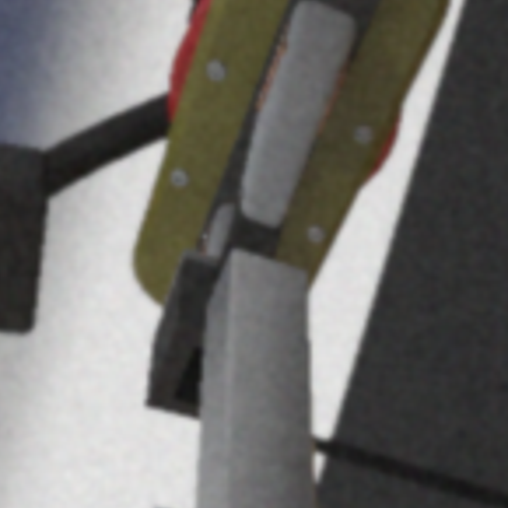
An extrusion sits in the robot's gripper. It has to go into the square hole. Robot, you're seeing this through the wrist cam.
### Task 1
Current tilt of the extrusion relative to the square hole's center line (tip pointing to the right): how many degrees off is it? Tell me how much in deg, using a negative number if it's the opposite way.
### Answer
0

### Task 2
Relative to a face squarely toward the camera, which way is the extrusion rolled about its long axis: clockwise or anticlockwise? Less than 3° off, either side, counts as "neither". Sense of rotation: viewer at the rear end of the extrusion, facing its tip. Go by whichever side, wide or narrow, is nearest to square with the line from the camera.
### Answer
Clockwise

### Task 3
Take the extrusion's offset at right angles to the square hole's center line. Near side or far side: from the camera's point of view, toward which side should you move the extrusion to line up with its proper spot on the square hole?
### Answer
Far side

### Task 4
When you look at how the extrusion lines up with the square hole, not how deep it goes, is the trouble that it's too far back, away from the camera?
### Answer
No

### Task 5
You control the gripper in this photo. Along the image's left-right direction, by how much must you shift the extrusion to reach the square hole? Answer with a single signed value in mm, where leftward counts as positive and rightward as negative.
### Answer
+6.8 mm

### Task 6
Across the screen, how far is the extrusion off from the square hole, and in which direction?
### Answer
6.8 mm to the right
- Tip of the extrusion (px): [257, 291]
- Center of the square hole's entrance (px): [219, 382]
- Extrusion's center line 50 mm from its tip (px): [253, 498]
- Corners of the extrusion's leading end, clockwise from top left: [232, 247], [310, 272], [279, 331], [205, 309]
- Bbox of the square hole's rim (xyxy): [172, 345, 268, 417]
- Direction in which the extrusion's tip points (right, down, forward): [0.01, -0.75, 0.66]
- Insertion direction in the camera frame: [0.01, -0.75, 0.66]
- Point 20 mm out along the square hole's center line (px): [216, 451]
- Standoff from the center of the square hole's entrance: 8.0 mm
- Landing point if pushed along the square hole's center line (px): [257, 264]
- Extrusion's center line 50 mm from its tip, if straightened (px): [253, 498]
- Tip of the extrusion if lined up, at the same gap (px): [218, 409]
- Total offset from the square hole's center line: 31.9 mm
